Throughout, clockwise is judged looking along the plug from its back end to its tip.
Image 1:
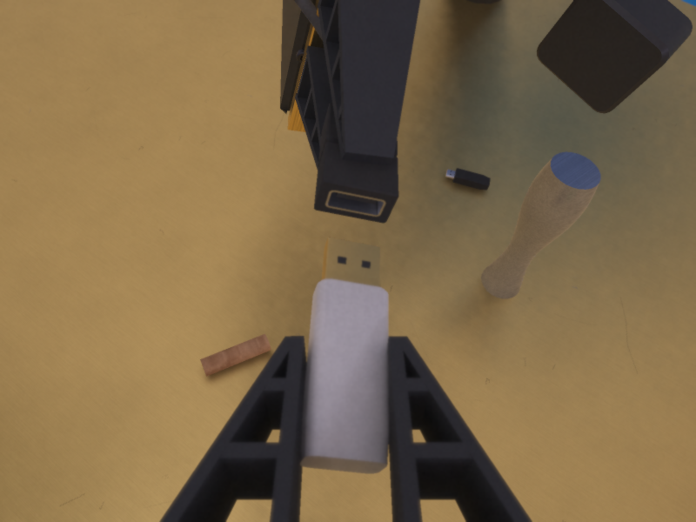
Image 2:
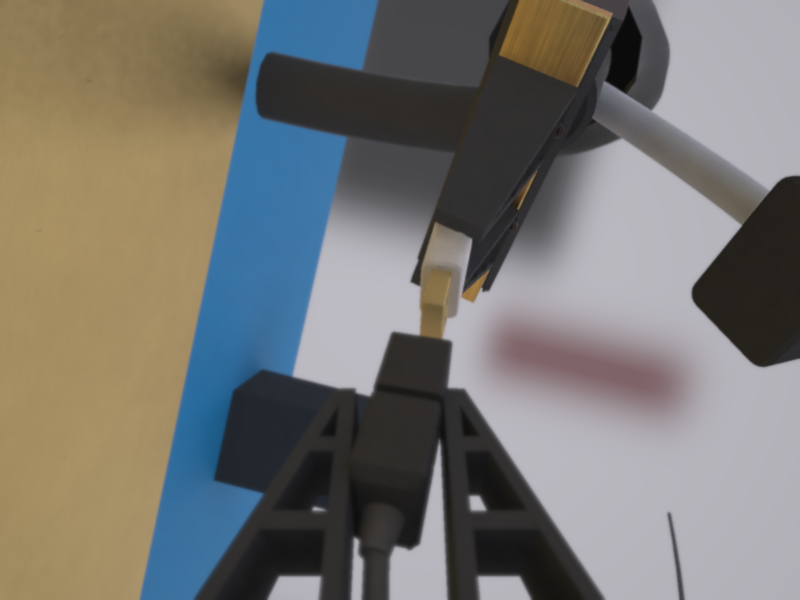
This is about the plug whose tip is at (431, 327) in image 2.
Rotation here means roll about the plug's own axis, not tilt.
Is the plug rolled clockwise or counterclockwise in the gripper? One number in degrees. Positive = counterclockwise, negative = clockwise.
-14
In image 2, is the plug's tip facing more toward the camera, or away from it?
toward
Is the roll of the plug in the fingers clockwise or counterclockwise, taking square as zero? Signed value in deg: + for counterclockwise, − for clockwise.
-14
